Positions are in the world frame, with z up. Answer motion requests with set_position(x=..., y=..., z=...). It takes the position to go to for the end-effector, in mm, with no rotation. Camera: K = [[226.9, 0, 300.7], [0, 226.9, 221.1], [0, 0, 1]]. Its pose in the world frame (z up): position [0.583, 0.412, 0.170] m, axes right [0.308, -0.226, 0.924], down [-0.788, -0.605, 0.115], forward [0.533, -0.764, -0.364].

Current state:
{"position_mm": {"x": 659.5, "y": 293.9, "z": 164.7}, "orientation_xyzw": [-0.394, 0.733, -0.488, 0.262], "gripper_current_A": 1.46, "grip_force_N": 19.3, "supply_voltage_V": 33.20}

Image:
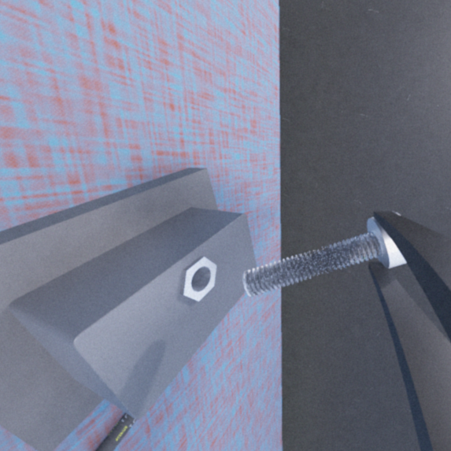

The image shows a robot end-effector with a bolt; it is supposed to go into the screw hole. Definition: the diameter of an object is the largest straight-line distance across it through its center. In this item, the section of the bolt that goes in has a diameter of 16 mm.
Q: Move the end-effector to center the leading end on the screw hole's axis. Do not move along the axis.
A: set_position(x=656.4, y=289.5, z=164.7)
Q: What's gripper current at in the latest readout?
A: 1.46 A
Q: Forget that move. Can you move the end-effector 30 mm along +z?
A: set_position(x=659.5, y=293.9, z=194.7)
